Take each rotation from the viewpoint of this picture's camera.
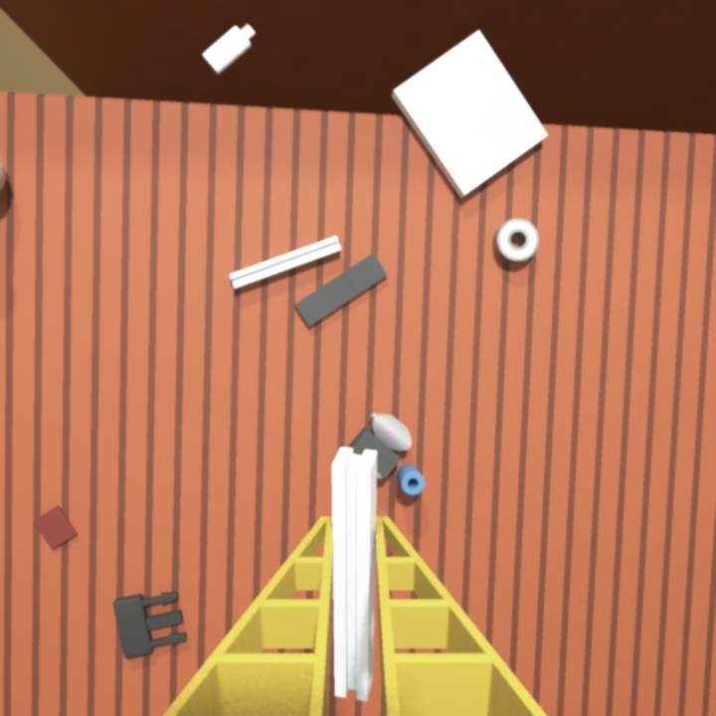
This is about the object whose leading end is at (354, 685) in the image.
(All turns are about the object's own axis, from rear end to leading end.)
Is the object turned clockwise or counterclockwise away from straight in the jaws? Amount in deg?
clockwise, 12°
